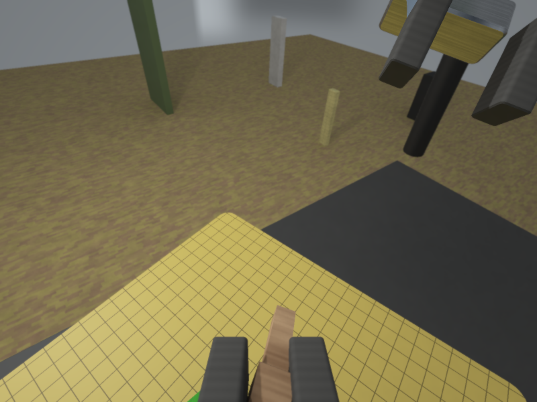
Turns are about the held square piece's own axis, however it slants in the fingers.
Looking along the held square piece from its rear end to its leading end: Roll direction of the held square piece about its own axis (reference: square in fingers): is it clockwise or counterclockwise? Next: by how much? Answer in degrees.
clockwise, 15.8 degrees

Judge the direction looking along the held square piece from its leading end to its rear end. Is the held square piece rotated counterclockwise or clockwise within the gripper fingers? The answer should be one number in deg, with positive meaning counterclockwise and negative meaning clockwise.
+15.8

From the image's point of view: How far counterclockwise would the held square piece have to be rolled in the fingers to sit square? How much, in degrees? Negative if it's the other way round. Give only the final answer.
+15.8

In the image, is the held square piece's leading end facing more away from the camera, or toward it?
away

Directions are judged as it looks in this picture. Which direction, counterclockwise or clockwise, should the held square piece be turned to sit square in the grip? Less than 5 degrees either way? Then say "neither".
counterclockwise
